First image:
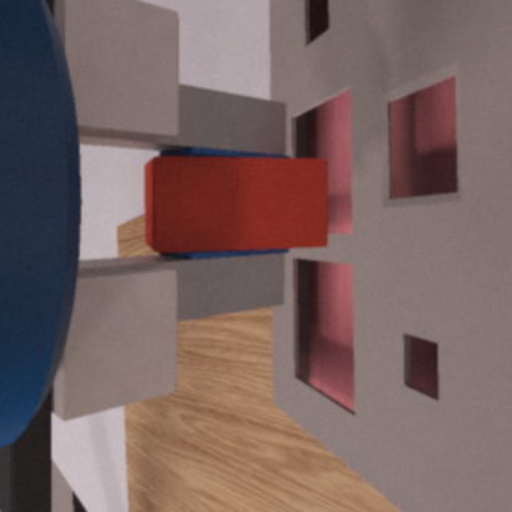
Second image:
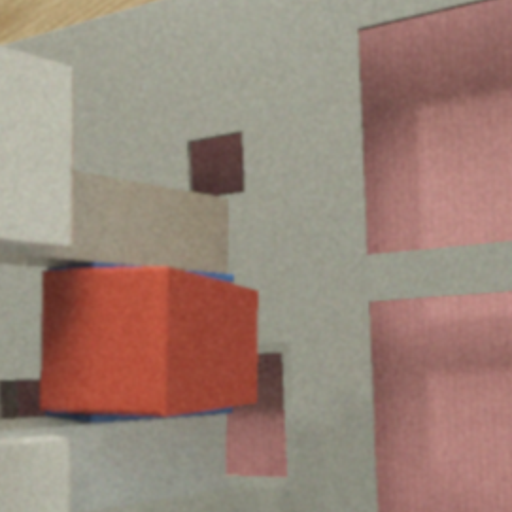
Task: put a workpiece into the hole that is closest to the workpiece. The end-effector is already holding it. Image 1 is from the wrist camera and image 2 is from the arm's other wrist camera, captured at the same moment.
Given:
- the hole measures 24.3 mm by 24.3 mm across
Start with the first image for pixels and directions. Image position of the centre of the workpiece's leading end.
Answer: (311, 202)
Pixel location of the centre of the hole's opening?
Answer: (416, 142)
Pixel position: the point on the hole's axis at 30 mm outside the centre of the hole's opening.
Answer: (293, 135)
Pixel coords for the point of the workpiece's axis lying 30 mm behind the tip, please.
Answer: (177, 204)
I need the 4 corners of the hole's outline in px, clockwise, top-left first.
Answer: (384, 101), (452, 73), (454, 192), (386, 199)
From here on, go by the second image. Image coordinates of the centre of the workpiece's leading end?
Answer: (206, 346)
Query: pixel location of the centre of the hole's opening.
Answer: (225, 415)
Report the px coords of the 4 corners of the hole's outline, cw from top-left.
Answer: (168, 356), (281, 352), (286, 478), (173, 474)
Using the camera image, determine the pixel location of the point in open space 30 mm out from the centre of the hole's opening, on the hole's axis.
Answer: (153, 430)
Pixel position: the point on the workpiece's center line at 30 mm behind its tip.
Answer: (121, 341)
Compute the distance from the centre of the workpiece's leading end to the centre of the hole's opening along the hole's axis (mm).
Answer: 23 mm
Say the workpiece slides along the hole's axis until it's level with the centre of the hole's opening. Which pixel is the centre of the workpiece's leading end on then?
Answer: (255, 346)
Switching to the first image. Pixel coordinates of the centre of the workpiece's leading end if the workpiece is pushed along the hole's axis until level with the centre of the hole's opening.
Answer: (399, 203)
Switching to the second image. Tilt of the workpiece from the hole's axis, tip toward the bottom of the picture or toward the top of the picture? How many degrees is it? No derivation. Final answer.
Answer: Down, 1 degree
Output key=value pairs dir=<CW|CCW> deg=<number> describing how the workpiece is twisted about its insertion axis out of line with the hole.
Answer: dir=CW deg=3
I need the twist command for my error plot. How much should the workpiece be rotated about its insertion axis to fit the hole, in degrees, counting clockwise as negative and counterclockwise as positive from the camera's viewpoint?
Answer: 3°
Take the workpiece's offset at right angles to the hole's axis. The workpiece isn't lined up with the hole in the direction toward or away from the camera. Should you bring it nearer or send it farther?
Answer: Farther
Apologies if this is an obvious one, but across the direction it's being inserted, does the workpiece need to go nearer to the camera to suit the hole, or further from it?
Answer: further
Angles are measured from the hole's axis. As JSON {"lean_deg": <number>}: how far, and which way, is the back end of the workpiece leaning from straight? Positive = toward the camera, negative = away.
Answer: {"lean_deg": 3}
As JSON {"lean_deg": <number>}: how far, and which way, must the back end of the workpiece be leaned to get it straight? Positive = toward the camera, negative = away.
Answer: {"lean_deg": -3}
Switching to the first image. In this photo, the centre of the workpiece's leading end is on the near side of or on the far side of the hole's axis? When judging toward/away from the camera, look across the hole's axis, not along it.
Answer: Far side
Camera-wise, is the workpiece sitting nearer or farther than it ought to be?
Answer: farther
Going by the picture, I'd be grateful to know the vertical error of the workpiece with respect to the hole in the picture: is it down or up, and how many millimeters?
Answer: Down, 14 mm
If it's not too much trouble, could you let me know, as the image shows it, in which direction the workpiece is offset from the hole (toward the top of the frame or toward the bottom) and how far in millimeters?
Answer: Toward the bottom of the frame, 14 mm
